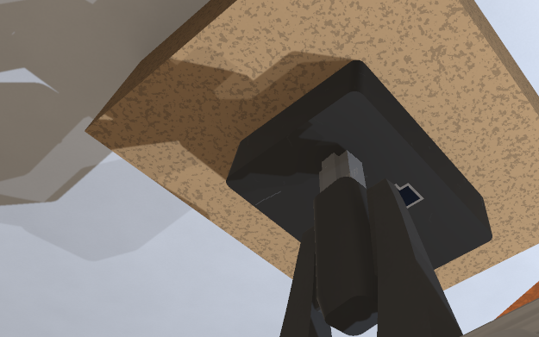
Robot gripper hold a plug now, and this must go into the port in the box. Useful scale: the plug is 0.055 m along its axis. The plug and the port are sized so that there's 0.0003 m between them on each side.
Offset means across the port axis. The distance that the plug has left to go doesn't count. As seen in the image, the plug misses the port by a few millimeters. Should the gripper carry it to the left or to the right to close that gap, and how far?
To the right, 18.8 mm

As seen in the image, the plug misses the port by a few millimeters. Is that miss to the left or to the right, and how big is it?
To the left, 18.8 mm

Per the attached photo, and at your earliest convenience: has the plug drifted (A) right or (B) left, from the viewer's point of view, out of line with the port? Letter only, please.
B

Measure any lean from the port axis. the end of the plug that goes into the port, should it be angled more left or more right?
right

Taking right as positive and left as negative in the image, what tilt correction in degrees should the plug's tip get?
7.0°

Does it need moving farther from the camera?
Yes.

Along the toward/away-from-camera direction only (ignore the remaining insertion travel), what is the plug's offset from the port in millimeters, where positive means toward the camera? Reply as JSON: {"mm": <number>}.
{"mm": 16.6}

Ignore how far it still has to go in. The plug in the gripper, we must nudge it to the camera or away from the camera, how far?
Away from the camera, 16.6 mm.
